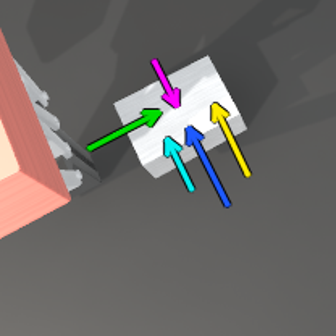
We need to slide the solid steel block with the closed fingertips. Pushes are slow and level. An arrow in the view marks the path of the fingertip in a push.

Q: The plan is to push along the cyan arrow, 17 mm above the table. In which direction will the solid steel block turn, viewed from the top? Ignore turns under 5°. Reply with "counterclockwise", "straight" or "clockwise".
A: clockwise

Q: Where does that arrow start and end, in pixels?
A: From (191, 189) to (167, 140)
